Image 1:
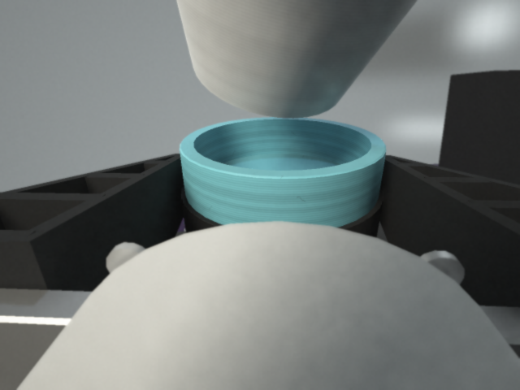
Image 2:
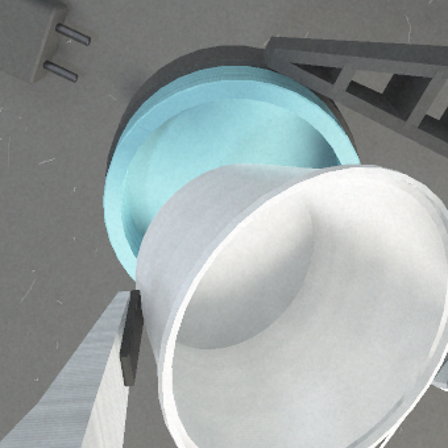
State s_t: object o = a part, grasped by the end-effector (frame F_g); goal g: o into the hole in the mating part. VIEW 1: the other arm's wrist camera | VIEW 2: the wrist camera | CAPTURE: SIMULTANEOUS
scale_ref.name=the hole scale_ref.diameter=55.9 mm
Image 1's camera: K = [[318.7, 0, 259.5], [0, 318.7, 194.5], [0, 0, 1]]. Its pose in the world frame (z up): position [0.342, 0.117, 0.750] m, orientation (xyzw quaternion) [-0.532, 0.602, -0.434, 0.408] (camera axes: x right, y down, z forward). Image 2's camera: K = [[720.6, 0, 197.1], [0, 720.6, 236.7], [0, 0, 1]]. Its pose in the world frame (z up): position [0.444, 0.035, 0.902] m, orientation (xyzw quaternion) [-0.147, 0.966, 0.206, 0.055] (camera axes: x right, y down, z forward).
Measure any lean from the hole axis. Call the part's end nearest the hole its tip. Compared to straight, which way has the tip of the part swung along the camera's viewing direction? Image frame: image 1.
Away from the camera
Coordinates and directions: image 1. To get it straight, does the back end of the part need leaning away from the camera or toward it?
Away from the camera
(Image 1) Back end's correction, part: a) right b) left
b
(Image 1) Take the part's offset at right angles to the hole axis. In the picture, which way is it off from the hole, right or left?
left
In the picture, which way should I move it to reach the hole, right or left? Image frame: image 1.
right
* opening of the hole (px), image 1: (281, 138)
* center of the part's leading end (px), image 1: (270, 69)
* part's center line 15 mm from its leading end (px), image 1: (281, 16)
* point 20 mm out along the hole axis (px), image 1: (282, 72)
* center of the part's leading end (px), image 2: (229, 261)
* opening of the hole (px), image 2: (234, 211)
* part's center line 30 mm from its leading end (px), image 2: (306, 324)
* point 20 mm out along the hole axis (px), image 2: (237, 246)
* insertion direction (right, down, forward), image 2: [0.01, -0.43, 0.90]
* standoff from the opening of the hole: 20.8 mm
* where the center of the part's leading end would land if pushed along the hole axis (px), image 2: (227, 222)
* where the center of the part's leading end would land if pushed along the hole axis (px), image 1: (270, 138)
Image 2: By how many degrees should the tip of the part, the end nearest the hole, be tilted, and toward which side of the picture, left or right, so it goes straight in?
27° to the right
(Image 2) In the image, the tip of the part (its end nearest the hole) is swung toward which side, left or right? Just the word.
left
